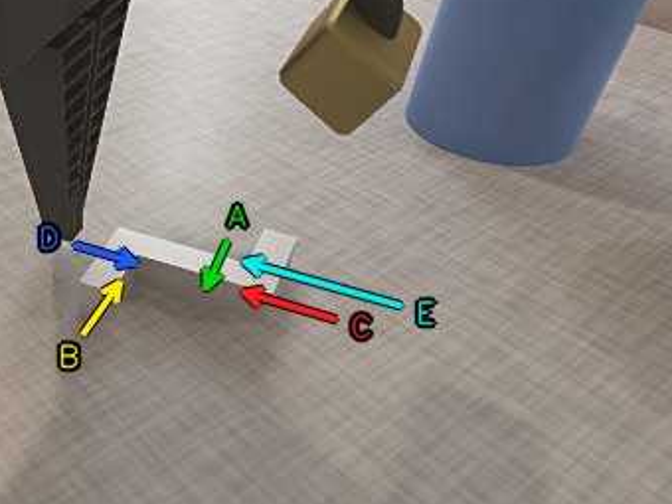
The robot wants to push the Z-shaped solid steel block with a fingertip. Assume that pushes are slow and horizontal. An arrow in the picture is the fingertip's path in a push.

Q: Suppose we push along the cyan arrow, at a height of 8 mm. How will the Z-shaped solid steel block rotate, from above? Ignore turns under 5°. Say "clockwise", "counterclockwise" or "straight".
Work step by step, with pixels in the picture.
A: The push goes from [399, 305] to [245, 262].
In the picture, it goes mostly left.
The center of mass is at [189, 274].
The push's line passes above the center of mass.
Pushing left, above the center of mass, turns it counterclockwise.
Answer: counterclockwise
